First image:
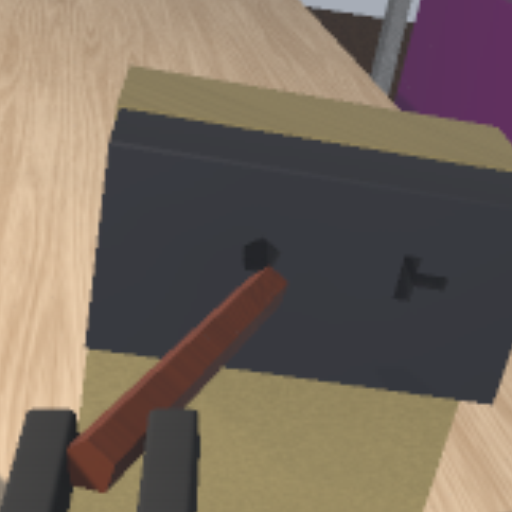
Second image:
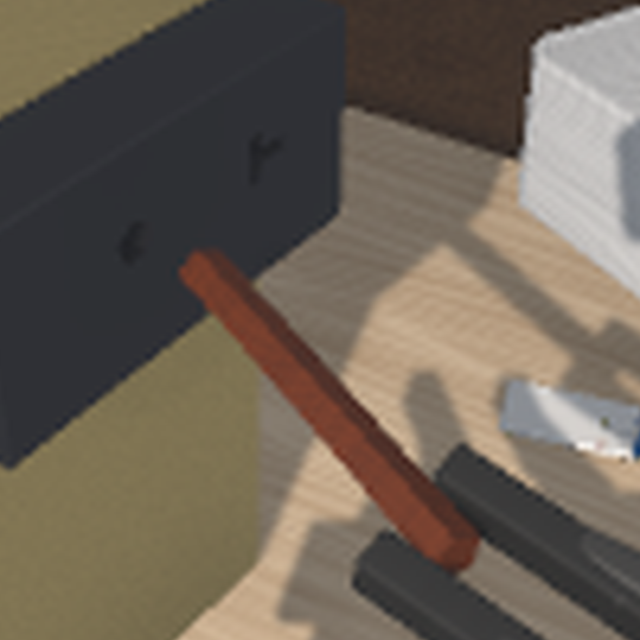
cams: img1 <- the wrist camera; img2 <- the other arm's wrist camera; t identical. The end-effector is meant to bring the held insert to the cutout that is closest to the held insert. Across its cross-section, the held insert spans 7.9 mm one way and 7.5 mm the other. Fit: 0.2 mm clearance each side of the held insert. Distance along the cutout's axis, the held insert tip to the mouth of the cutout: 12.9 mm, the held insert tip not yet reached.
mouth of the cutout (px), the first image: (259,256)
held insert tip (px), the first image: (269,286)
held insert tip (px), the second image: (201,268)
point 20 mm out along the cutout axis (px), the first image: (263,302)
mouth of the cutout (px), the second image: (135,242)
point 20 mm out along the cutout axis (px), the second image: (230,290)
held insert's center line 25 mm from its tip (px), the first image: (220,334)
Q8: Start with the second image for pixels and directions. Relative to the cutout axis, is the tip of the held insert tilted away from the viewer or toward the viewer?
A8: away
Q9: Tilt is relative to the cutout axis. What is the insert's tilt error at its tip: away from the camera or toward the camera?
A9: The tip is off by 17.3° away from the camera.
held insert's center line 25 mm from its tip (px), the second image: (279,355)
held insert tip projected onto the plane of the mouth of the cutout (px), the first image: (266,257)
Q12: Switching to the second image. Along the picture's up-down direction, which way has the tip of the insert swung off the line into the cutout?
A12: Upward
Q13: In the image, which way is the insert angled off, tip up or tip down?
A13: Tip up
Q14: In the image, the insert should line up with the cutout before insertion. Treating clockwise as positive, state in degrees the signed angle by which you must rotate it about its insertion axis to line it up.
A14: +10.2°
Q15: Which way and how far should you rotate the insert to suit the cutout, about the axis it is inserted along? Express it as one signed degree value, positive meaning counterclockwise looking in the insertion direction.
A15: -10.2°
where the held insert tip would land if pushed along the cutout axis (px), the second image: (141,238)
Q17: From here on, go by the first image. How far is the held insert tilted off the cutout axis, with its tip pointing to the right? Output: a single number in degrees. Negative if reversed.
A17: 21.0
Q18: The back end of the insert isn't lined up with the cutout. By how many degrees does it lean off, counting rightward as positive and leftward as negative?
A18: -21.0°
